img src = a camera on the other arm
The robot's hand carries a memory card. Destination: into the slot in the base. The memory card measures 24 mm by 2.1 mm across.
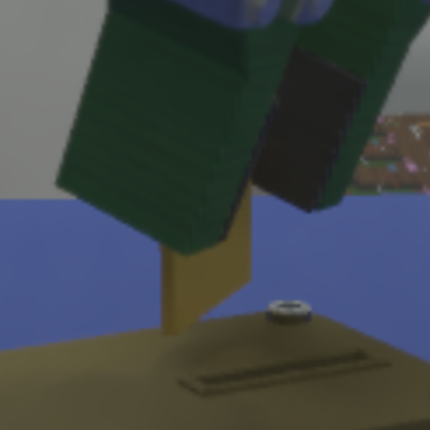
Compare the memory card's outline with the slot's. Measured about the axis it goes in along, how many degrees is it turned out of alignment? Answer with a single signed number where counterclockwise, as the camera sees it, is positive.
+33 degrees

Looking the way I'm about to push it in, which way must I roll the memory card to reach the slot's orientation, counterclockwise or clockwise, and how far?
Clockwise, 33°.

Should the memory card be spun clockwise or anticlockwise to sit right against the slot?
clockwise

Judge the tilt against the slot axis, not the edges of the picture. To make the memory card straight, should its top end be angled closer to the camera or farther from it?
It should be angled farther from the camera.

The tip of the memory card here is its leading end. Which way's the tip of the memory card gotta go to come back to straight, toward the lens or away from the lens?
Toward

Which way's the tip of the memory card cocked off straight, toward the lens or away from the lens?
Away

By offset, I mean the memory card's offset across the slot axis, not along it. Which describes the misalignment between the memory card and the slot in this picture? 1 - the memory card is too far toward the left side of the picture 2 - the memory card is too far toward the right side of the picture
1

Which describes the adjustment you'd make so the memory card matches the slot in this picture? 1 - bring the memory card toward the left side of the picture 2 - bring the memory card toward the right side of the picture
2

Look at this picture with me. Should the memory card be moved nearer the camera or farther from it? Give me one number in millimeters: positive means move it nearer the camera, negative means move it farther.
+19.7 mm

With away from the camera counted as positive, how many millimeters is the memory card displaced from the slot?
19.7 mm

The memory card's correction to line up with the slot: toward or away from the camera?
Toward
